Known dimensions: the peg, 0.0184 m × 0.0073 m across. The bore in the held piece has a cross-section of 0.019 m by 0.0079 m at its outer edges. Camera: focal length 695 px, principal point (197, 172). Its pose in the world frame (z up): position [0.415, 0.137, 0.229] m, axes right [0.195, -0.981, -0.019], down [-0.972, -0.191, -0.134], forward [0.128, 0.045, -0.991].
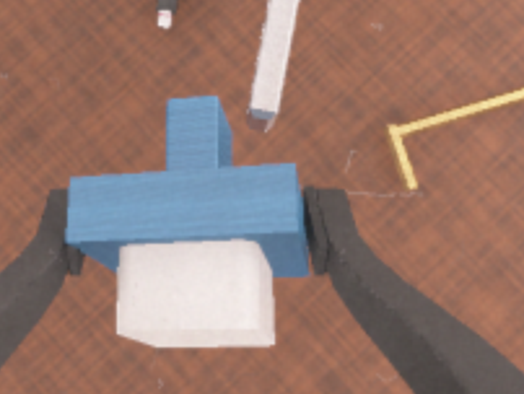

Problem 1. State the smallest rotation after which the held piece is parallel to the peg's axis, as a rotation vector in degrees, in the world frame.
[0, -11, -11]
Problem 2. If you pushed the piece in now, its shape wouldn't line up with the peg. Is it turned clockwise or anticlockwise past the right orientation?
It's turned anticlockwise past it.
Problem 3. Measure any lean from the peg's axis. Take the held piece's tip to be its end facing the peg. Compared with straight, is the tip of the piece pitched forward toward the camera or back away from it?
The tip is pitched back away from the camera.
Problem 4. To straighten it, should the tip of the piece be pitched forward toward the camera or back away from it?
The tip should be pitched forward toward the camera.
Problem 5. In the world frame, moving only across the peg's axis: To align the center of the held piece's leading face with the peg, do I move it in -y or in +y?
-y
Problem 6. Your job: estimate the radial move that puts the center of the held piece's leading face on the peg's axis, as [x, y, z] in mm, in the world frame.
[0.0, -14.2, -10.9]
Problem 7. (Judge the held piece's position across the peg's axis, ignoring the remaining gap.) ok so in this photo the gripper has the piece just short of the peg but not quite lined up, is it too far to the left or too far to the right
too far to the left
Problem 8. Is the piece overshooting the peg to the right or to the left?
left
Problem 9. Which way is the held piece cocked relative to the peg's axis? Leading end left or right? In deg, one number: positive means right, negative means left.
-11.1
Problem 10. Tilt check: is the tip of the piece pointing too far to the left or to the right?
left
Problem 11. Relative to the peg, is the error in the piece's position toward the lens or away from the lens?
Toward the lens
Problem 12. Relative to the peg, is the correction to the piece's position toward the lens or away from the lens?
Away from the lens
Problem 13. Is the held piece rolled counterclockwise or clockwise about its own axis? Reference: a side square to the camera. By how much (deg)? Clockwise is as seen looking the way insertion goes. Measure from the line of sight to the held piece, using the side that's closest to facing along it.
counterclockwise, 10.9°
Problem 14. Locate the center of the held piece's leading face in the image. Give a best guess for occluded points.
(201, 116)
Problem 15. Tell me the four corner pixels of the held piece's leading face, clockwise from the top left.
(165, 98), (217, 94), (232, 132), (187, 136)
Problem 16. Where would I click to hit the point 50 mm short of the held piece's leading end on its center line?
(201, 331)
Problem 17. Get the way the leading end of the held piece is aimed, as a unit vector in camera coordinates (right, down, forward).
[0.00, -0.95, 0.33]
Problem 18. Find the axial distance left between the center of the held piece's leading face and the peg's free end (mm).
3.1 mm
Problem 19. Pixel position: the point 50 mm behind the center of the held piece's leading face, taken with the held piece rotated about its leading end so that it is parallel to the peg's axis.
(158, 327)
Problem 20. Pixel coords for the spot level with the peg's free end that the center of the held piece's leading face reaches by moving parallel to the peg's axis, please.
(203, 104)
